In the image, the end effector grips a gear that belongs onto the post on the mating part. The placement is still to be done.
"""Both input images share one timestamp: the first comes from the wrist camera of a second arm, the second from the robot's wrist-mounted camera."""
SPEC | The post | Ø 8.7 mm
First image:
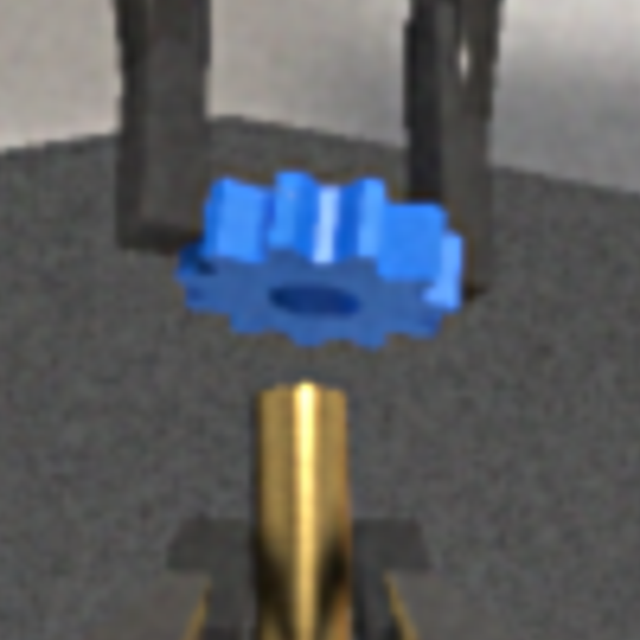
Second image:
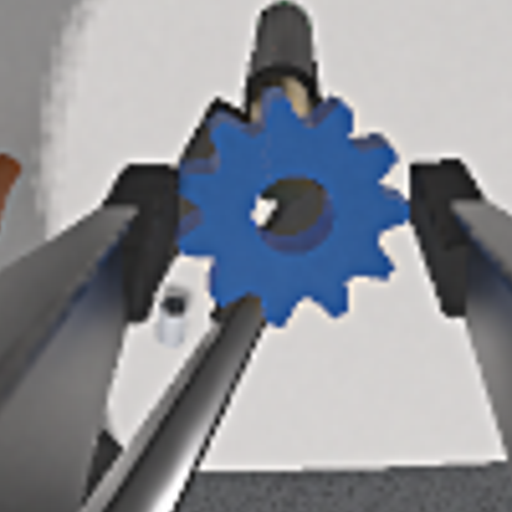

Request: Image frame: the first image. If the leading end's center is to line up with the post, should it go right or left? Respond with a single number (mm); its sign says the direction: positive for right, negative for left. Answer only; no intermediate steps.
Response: -1.4
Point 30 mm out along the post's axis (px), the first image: [300, 100]
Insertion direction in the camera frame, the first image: [0.00, 0.96, -0.27]
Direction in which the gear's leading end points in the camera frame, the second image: [-0.13, -0.10, 0.99]
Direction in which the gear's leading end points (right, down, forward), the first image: [-0.10, 0.94, -0.32]
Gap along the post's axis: 9.1 mm
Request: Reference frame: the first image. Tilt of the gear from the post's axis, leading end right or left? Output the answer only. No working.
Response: Left
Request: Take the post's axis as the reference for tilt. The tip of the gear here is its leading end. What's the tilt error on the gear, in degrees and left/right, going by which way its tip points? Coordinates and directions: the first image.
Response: 6° left
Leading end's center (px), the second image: [287, 199]
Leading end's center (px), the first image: [314, 301]
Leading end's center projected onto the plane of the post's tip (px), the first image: [315, 396]
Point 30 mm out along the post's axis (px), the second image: [278, 241]
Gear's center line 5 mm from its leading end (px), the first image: [320, 252]
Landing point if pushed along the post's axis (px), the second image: [287, 179]
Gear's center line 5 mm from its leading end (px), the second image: [292, 210]
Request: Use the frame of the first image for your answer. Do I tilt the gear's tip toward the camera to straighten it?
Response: No.
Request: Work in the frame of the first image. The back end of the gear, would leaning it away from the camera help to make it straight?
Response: No
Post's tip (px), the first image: [299, 398]
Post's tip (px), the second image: [280, 169]
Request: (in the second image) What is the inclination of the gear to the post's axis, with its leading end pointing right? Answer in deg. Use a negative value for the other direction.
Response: -7
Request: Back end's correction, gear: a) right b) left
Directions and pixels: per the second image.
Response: b
